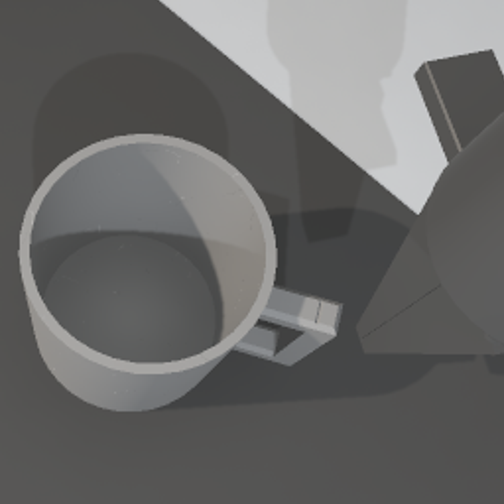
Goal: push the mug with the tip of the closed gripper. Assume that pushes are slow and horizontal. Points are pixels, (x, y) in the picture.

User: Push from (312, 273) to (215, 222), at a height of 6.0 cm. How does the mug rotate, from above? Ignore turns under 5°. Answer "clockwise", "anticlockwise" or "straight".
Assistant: anticlockwise
